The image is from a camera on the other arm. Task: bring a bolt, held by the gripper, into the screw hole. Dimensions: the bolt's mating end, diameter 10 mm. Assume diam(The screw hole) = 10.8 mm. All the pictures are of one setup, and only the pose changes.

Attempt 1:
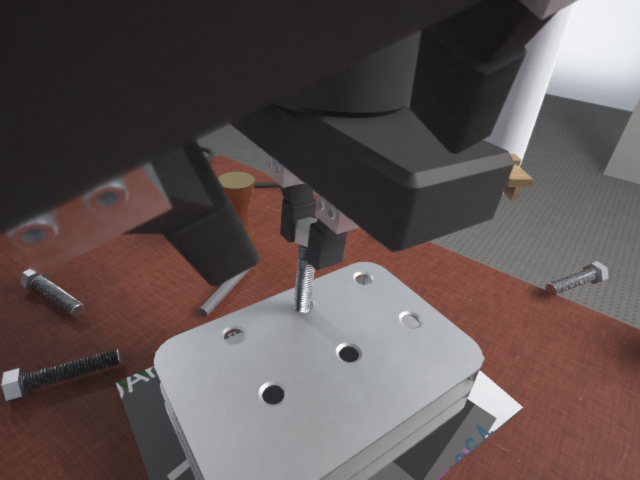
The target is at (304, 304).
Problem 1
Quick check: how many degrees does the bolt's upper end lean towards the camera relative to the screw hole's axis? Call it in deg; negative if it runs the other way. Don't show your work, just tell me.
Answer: -1
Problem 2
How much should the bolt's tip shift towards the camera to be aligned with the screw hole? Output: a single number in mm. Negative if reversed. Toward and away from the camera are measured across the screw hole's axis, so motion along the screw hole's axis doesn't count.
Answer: -3.6
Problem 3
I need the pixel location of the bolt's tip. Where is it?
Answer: (301, 307)
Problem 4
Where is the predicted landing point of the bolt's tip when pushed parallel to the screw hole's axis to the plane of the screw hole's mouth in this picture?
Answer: (301, 308)

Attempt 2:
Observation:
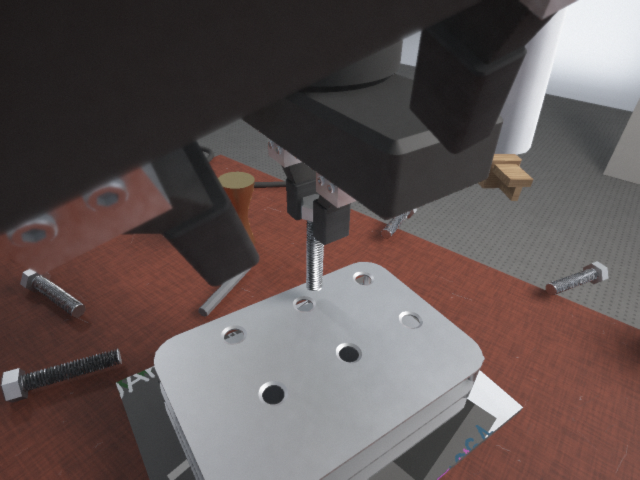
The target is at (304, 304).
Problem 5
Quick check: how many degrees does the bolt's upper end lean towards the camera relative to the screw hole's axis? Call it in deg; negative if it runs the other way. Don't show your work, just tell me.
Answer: -2
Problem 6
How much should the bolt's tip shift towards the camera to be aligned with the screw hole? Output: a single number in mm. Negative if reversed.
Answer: 7.0
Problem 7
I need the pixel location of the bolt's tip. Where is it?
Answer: (314, 286)
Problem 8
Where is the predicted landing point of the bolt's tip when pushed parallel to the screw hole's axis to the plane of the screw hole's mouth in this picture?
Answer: (313, 296)

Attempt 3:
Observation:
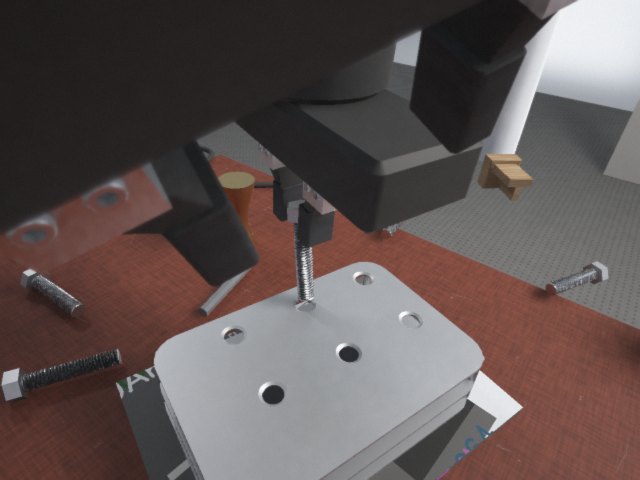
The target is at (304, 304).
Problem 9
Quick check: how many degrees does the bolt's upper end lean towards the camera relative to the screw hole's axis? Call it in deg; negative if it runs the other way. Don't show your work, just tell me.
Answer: -12
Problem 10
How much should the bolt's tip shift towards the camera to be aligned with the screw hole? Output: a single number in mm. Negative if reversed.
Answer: 1.5
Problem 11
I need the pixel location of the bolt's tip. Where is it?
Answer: (305, 297)
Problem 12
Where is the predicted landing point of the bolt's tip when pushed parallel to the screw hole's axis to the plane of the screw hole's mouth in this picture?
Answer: (305, 302)

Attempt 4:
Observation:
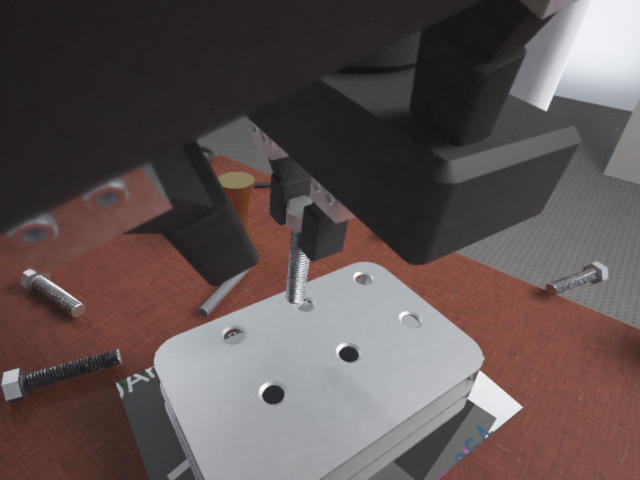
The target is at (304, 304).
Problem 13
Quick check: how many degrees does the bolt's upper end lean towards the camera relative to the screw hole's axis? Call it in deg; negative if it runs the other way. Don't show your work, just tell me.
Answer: 5
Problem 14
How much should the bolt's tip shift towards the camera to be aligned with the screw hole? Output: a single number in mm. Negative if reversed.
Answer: -24.5
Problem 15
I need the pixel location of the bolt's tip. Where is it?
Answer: (295, 297)
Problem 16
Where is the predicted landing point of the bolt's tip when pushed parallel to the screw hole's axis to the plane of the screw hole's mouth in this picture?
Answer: (294, 334)

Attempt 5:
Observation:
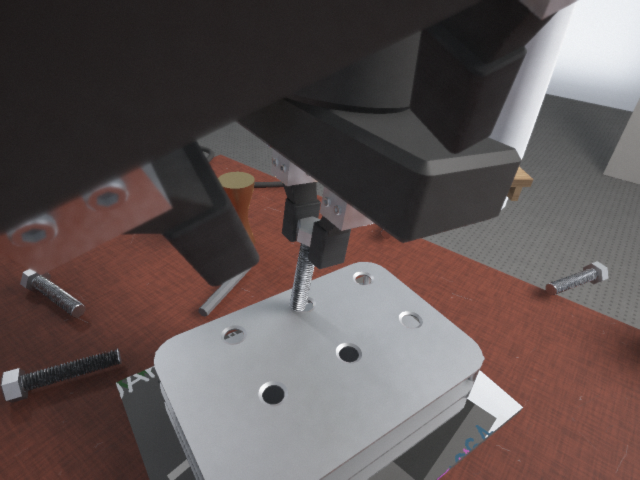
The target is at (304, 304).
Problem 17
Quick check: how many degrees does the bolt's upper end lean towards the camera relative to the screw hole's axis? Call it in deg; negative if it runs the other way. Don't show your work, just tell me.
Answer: 0
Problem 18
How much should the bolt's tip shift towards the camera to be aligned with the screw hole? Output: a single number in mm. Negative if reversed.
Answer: -2.6
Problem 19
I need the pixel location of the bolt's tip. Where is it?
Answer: (297, 305)
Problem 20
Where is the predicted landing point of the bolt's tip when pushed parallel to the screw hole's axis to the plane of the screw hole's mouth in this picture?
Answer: (297, 307)

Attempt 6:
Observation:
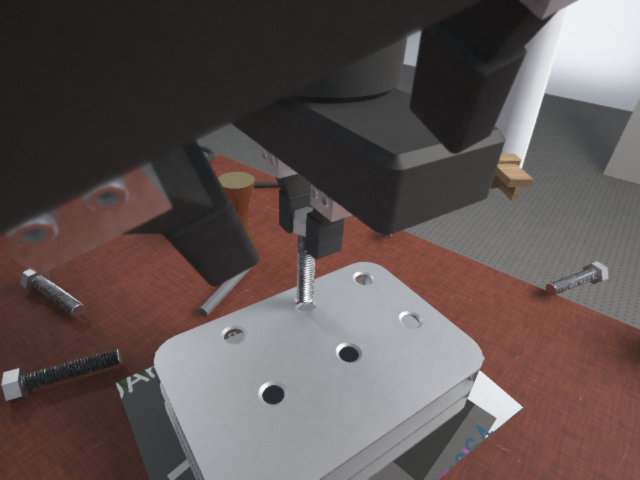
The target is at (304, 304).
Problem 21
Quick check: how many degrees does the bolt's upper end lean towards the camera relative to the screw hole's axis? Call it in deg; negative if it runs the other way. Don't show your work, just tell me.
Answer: 0
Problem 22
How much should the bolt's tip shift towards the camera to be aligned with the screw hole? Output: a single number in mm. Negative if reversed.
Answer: 0.0
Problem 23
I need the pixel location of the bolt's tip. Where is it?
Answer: (304, 298)
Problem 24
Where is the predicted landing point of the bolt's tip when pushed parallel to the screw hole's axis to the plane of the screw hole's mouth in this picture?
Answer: (304, 304)

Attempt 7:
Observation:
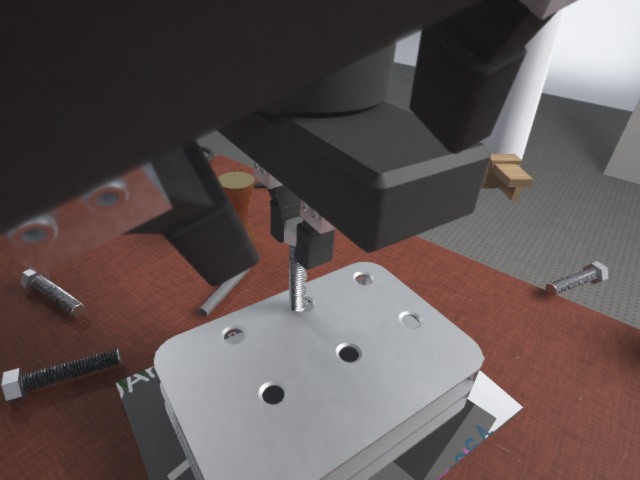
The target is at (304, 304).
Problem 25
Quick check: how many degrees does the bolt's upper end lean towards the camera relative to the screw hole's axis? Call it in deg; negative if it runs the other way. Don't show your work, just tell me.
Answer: 0
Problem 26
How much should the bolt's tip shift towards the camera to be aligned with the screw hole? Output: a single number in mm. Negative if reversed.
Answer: -2.5
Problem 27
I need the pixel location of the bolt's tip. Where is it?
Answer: (296, 306)
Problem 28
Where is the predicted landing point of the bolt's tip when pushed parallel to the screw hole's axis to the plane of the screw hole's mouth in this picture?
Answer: (296, 306)

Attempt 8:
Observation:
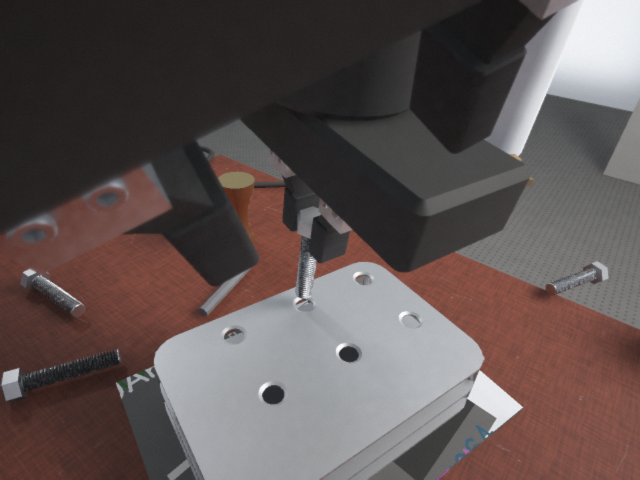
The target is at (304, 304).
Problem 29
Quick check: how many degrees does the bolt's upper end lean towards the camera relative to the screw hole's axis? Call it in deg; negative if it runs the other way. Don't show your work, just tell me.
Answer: 6
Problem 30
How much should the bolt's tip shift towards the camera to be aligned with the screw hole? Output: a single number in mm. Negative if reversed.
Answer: 1.3
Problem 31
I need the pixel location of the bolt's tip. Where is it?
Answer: (303, 293)
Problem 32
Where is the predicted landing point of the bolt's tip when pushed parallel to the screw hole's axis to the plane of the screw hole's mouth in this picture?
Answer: (303, 302)
